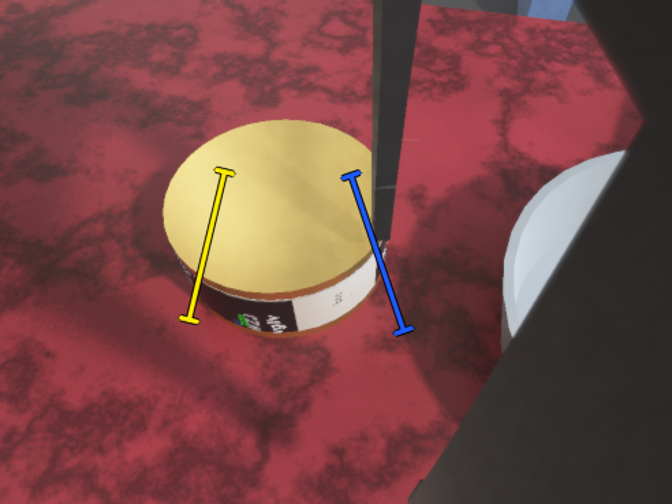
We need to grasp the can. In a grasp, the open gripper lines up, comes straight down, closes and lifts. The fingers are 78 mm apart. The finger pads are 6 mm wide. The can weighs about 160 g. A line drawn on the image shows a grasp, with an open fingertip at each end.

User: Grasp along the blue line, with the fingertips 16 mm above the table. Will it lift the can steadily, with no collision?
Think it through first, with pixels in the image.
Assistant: Open fingertips: (351, 175) and (403, 330)
Way in: a finger hits the can at (344, 143).
Answer: No
